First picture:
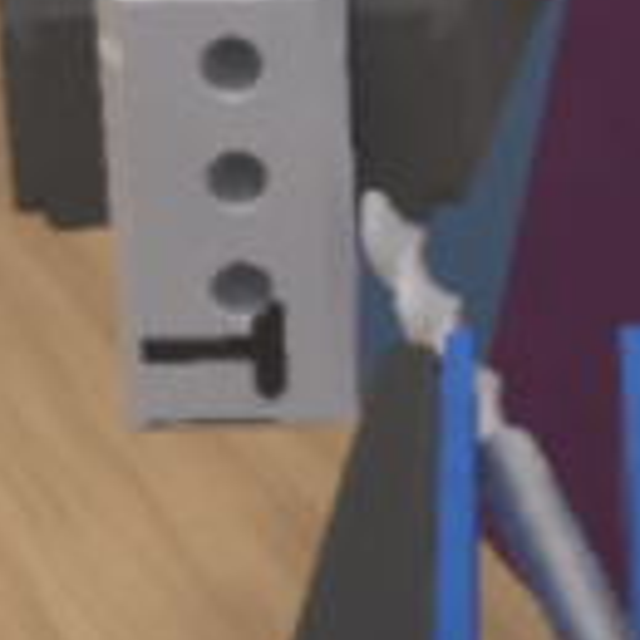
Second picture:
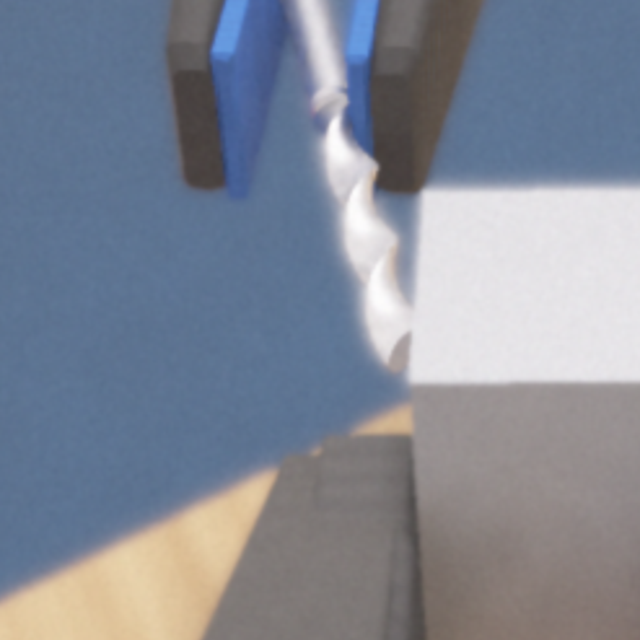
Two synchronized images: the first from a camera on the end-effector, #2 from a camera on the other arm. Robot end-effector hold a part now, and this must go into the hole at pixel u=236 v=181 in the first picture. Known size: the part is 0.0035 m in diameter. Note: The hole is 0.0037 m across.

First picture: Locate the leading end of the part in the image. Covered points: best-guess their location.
(381, 214)

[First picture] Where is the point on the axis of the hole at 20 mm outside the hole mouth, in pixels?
(222, 344)

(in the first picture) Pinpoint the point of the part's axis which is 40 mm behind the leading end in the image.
(562, 574)

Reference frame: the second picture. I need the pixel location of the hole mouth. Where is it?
(545, 364)

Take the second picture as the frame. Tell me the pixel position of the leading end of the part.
(403, 351)

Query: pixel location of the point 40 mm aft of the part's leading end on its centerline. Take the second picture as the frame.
(312, 30)

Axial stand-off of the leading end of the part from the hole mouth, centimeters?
0.27 cm

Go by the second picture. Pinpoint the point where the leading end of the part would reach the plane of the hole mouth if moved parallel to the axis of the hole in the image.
(401, 379)

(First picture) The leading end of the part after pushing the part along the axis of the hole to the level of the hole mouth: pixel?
(381, 194)

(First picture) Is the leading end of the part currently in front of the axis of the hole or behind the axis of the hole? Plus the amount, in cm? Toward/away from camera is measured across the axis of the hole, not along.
Behind, 0.04 cm

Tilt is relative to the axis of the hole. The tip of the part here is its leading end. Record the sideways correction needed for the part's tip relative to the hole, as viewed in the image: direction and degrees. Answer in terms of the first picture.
Right, 13°

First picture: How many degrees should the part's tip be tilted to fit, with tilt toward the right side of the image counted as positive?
13°

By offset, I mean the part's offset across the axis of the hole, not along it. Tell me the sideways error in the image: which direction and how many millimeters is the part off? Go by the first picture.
Right, 8.6 mm

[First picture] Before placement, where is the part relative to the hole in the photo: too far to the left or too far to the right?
It's too far to the right.

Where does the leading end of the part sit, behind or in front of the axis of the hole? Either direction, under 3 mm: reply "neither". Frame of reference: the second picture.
neither

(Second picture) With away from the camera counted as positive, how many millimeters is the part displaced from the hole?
1.6 mm
